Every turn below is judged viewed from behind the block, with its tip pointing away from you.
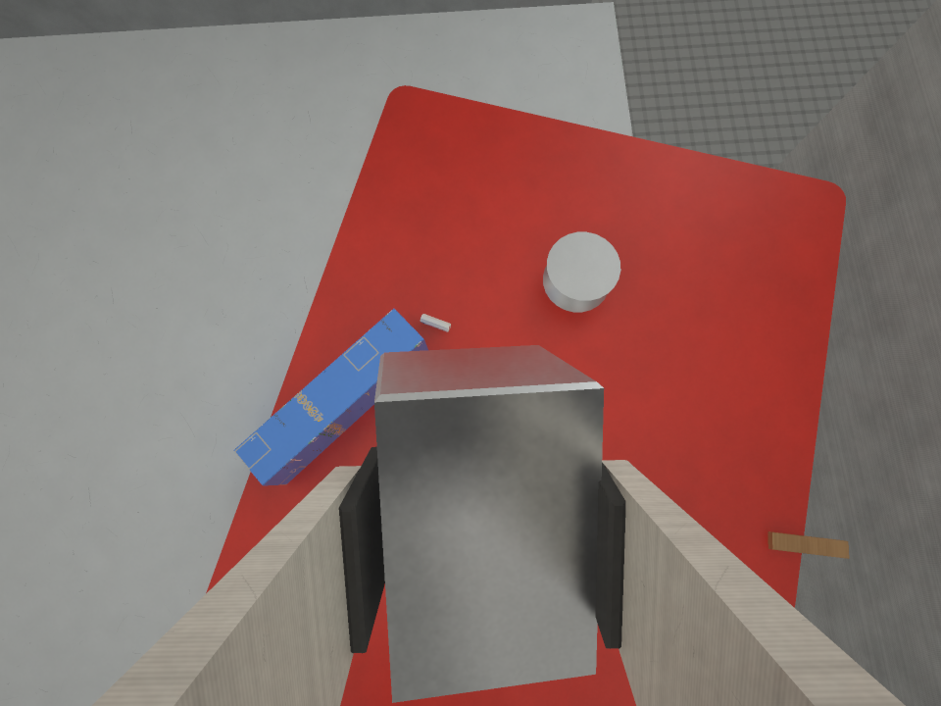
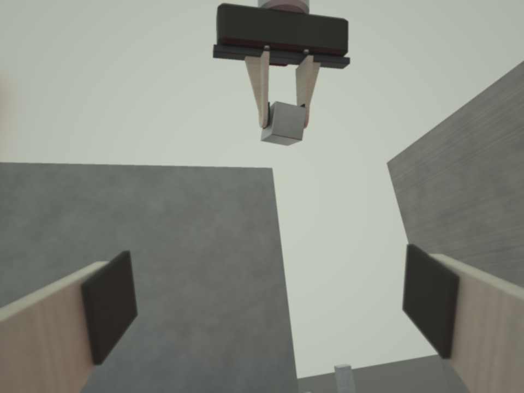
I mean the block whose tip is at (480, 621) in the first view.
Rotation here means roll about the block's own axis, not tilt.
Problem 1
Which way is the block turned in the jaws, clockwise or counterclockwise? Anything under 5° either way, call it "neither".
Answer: counterclockwise

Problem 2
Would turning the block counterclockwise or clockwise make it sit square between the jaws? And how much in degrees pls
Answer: clockwise, 9°
